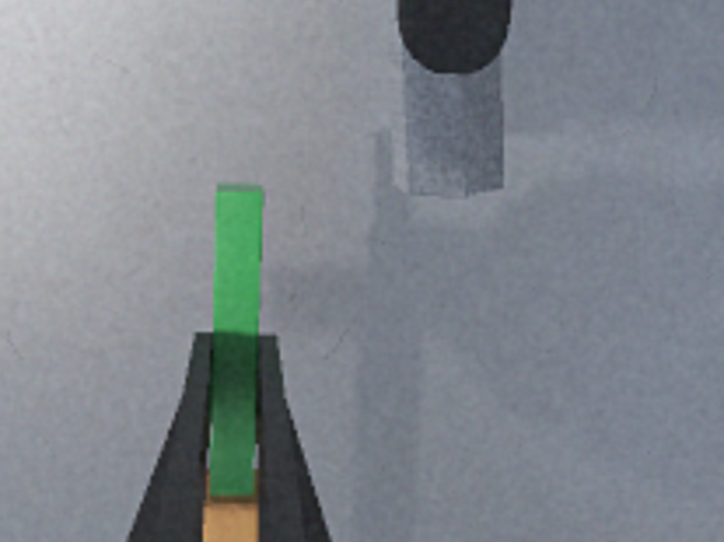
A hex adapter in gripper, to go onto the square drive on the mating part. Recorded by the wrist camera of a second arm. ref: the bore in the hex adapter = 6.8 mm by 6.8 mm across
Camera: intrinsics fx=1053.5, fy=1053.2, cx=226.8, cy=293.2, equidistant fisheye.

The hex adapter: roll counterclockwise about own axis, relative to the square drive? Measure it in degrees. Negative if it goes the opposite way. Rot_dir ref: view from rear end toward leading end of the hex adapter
5.2

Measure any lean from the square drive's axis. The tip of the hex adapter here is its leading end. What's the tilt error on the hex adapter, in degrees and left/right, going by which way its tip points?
5.1° right

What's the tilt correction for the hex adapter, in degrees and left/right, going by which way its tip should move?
5.1° left

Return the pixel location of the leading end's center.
x=448, y=188

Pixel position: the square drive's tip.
x=239, y=188

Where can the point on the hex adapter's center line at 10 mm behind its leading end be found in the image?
x=446, y=115

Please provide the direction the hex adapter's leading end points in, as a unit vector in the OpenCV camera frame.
[0.06, 0.96, 0.26]

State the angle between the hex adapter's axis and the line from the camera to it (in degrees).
80.4°

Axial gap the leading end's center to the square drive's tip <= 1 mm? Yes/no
Yes

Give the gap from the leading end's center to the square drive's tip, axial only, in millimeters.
1.0 mm

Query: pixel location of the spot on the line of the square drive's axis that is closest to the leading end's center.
x=240, y=181

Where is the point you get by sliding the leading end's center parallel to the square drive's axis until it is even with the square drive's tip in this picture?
x=448, y=195
